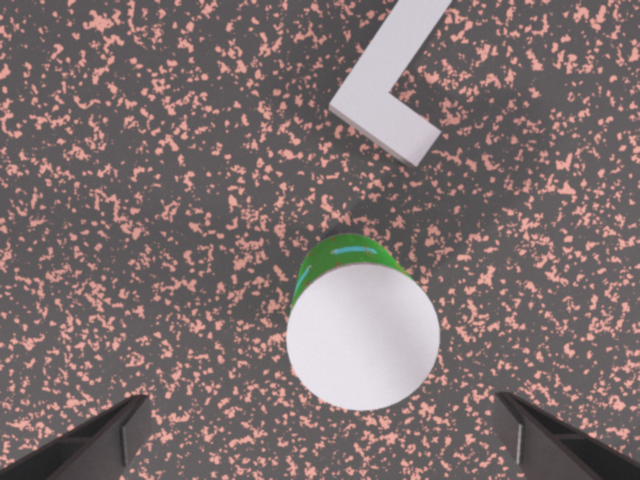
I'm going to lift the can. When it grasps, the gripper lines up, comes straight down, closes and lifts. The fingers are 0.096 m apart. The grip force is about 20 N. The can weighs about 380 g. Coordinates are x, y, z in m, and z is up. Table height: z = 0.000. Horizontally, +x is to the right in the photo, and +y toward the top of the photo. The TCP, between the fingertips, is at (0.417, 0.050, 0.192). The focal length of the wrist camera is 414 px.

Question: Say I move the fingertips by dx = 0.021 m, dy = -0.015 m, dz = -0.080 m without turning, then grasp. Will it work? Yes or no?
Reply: No
